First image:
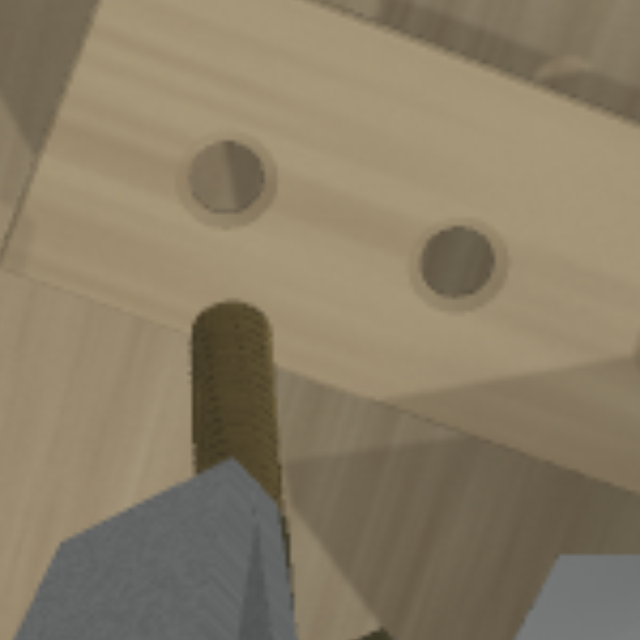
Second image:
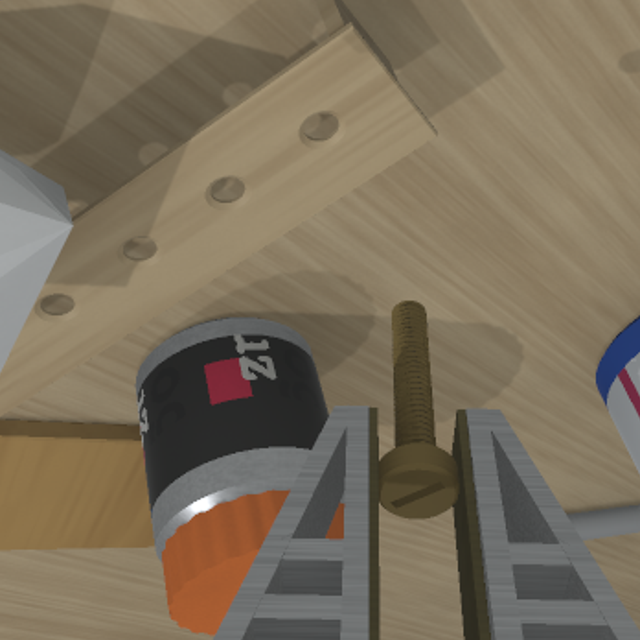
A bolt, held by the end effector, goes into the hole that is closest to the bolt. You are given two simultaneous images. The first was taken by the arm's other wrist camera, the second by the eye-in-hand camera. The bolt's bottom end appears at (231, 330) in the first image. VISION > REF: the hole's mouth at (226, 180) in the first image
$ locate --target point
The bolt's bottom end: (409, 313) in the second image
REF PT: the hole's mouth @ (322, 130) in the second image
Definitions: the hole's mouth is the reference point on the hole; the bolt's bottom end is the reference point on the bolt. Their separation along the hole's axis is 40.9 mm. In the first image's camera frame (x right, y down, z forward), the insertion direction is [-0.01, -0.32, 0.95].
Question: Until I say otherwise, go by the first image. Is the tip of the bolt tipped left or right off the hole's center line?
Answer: Right

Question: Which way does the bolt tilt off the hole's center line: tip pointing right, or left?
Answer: Right

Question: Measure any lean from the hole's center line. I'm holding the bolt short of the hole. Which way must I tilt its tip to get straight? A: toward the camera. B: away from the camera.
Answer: B

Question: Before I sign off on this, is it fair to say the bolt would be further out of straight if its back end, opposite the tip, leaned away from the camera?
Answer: Yes

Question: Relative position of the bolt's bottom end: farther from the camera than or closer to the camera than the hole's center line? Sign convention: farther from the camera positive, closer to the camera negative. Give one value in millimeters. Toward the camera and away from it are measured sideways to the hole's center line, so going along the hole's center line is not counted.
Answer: -2.7

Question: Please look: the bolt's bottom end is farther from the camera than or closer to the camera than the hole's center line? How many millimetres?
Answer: Closer, 2.7 mm
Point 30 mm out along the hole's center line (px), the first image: (250, 307)
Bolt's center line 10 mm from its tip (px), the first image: (236, 441)
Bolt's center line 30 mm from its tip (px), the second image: (417, 478)
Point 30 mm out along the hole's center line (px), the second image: (368, 260)
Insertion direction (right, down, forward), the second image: [-0.25, -0.74, 0.62]
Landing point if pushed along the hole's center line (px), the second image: (340, 126)
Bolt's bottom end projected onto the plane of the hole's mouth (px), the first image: (202, 150)

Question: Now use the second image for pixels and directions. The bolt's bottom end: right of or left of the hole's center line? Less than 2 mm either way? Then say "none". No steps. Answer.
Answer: Right

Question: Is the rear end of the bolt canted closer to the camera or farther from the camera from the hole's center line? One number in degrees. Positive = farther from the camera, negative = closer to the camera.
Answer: -16
